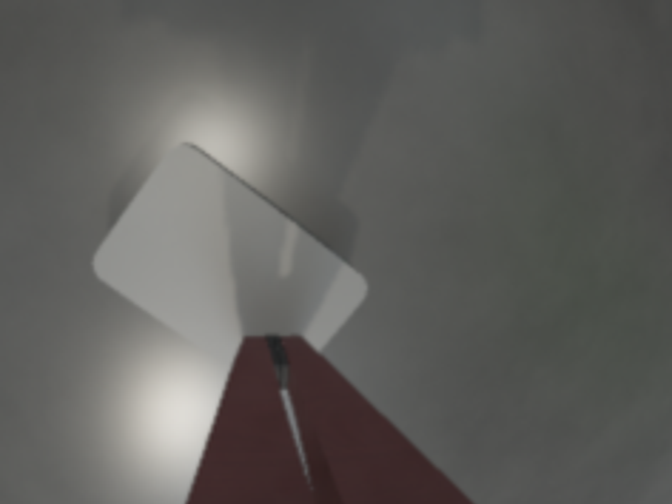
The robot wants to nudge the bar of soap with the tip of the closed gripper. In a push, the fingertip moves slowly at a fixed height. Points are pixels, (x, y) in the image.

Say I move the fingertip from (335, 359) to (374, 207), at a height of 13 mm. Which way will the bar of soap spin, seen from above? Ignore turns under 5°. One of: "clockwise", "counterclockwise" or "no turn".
counterclockwise
